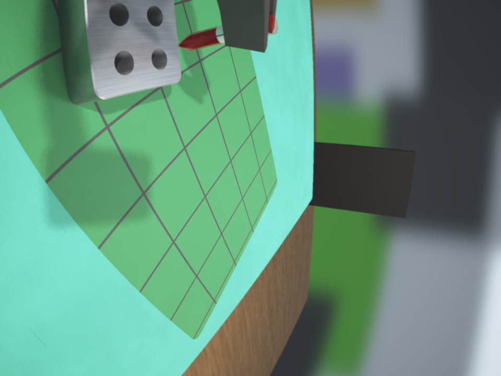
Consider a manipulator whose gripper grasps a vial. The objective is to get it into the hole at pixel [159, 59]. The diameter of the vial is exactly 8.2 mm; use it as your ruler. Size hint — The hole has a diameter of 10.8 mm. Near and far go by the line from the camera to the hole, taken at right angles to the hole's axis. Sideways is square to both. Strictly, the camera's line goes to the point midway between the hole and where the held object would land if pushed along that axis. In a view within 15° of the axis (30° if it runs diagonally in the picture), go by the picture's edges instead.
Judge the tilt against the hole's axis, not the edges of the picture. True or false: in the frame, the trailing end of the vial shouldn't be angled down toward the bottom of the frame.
False

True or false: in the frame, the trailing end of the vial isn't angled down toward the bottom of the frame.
True

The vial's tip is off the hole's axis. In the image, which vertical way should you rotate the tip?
Up

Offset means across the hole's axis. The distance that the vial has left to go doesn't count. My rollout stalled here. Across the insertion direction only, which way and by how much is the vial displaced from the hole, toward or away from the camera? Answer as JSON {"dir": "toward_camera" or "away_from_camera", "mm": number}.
{"dir": "away_from_camera", "mm": 7}

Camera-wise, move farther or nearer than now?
Nearer

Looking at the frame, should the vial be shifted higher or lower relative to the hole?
Lower
